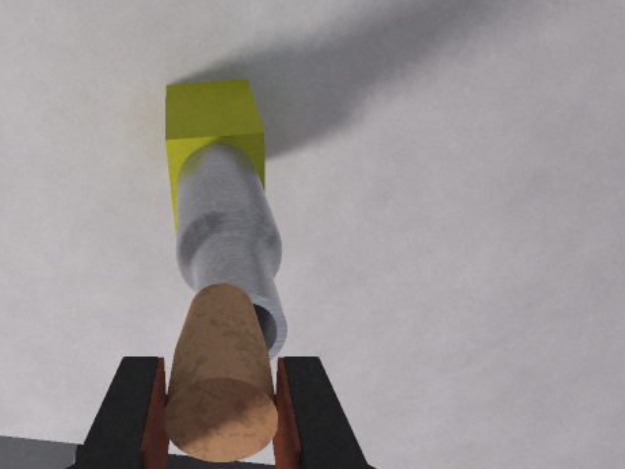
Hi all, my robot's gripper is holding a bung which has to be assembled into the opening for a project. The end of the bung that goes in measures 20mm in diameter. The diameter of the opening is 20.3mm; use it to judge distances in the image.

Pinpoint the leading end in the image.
(221, 312)
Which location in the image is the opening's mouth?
(242, 333)
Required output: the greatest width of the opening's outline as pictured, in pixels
70
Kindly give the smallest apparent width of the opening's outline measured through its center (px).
59
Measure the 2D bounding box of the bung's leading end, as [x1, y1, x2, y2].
[190, 283, 253, 338]
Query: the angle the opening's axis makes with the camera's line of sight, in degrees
32
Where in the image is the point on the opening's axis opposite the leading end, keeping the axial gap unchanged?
(249, 377)
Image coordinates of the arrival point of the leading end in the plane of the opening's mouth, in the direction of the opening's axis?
(217, 272)
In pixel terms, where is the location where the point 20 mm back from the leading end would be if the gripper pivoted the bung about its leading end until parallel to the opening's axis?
(227, 360)
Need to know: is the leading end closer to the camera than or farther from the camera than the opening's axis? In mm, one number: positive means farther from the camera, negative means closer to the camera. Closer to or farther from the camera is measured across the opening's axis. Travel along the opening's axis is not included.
-20.3
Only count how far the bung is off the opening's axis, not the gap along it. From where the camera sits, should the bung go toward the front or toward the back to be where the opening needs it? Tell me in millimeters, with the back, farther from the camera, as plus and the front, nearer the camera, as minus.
+20.3 mm
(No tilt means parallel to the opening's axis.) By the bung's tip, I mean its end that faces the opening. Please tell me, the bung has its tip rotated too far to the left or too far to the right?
Too far to the right.
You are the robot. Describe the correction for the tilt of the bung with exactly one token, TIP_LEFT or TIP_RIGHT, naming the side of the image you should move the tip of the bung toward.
TIP_LEFT
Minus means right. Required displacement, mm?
-4.5 mm
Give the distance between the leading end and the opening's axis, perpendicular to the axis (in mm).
20.8
